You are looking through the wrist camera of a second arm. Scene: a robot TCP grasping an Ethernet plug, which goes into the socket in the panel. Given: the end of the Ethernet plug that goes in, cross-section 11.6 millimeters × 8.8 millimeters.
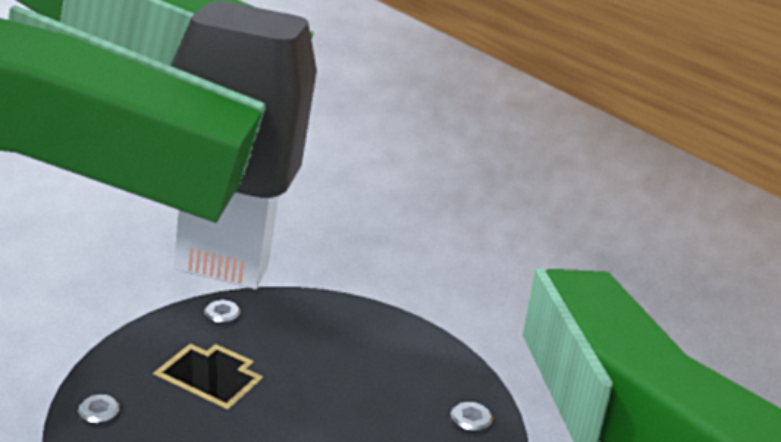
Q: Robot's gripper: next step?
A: Swing the Ethernet plug's tail end 7° to the left and 2° toward the viewer, pivoting on its tip. Turn it 20° clockwise, as seen from its tail end. Move the Ethernet plug 2.3 mm to the left and 1.9 mm away from the viewer. Then push it straight in.
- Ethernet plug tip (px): (221, 268)
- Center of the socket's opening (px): (208, 375)
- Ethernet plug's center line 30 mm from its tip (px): (246, 53)
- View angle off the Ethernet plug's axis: 60°
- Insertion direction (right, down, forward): [0.00, 0.82, 0.58]
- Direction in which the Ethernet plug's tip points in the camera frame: [-0.12, 0.84, 0.54]
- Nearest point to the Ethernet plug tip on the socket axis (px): (204, 261)
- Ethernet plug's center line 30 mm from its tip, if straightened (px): (216, 55)
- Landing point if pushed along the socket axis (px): (223, 383)
